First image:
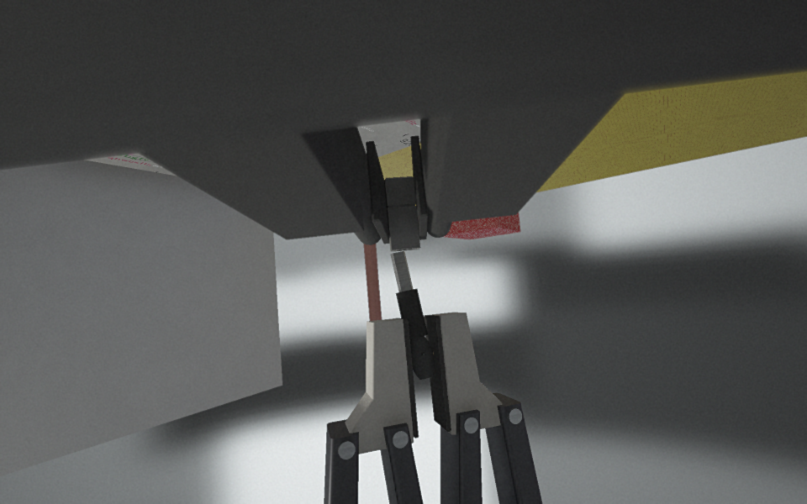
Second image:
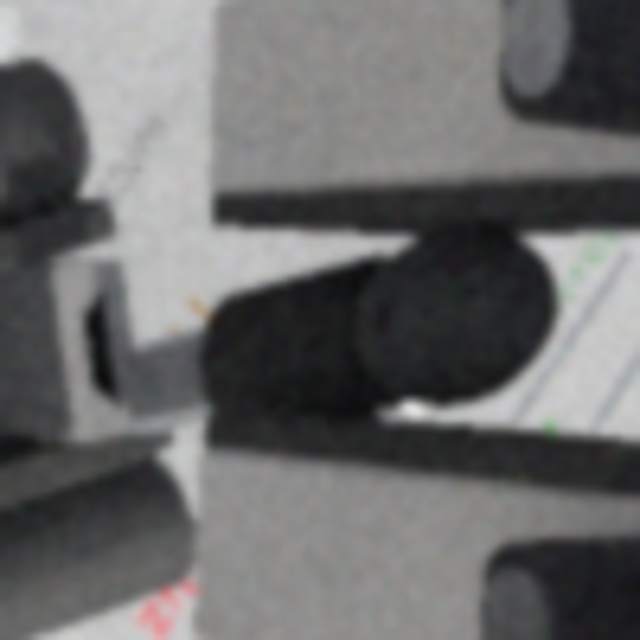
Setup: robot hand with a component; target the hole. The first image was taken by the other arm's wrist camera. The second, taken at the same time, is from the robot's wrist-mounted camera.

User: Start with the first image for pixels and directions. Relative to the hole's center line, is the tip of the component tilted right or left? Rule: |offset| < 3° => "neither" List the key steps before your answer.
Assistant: Tip at (397, 252)
30 mm back along its center line: (418, 343)
If it were straight, that would be at (406, 345)
The difference has a component of 12.2 px right
At about 3.14 px/mm, that's 12.2 / 3.14 = 3.9 mm
Its tail end leans asin(3.9 / 30) = 7° that way, so its tip points left
Answer: Left

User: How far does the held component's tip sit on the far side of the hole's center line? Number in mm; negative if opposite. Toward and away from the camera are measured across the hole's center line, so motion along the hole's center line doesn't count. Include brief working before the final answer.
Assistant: The first image: tip at (397, 252), hole at (405, 249)
The second image: tip at (133, 388), hole at (99, 349)
Let g be the gap along the axis, d the offset away from the first image's camera, and s the offset to the right in the first image
s ≈ -2.5 mm
In the first image it looks 0.6 mm out along the axis: 0.99 g + 0.13 d = 0.6
In the second image it looks 2.0 mm out along the axis: 0.42 g + 0.86 d - 0.28 s = 2.0
Solving: g = 0.4 mm, d = 1.3 mm
Answer: 1.3

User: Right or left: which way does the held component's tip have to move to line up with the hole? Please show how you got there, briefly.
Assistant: Tip at (397, 252), hole at (405, 249)
Gap along the axis ≈ 0.4 mm
Pushed straight in, it lands at (397, 251)
Its miss has a component of 7.7 px left
Scale that way ≈ 3.06 px/mm
Offset = 7.7 / 3.06 = 2.5 mm
Answer: Right

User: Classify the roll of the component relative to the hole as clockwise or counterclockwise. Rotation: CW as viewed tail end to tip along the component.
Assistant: Clockwise

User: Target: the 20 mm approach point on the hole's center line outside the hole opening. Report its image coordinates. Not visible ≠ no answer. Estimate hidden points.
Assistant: (411, 311)

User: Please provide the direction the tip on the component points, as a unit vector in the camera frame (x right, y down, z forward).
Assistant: [-0.22, -0.97, 0.10]

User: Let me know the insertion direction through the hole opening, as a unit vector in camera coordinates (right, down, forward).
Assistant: [-0.09, -0.99, 0.11]

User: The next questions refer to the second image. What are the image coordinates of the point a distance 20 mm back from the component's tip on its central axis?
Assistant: (302, 350)

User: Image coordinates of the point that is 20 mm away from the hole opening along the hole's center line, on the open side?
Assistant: (275, 359)

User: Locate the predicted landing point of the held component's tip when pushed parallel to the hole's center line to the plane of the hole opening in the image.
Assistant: (129, 388)

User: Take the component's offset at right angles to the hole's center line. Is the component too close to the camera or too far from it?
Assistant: Too far
